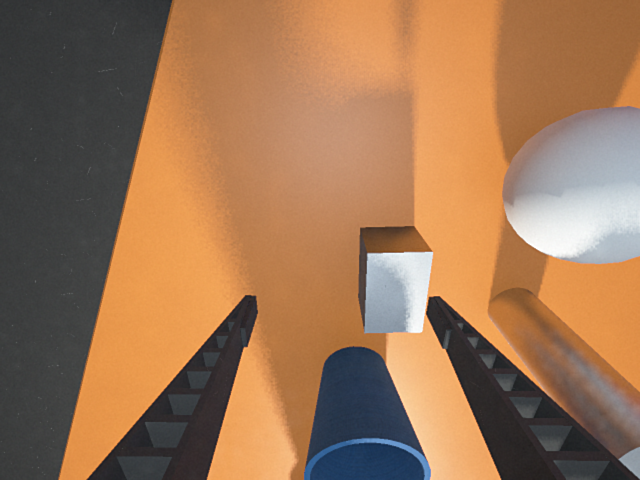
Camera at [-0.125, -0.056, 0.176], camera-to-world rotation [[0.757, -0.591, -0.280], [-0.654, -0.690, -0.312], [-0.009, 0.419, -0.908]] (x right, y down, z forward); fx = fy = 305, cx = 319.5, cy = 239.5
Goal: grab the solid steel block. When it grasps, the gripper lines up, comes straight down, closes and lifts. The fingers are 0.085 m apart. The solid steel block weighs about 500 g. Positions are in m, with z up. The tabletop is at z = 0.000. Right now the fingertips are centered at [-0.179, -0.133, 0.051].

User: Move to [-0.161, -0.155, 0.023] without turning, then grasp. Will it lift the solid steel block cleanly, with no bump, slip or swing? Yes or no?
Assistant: Yes

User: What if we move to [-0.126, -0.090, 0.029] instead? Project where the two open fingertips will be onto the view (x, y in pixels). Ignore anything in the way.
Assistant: [279, 160] and [458, 161]

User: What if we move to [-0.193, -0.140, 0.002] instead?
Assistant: [264, 276] and [391, 277]

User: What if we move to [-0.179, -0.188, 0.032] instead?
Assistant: [327, 339] and [465, 340]

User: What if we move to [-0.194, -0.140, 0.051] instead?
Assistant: [246, 327] and [408, 328]

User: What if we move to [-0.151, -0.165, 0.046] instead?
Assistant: [339, 307] and [502, 308]

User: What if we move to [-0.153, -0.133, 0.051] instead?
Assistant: [295, 275] and [473, 276]

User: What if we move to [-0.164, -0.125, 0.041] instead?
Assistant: [270, 266] and [437, 267]
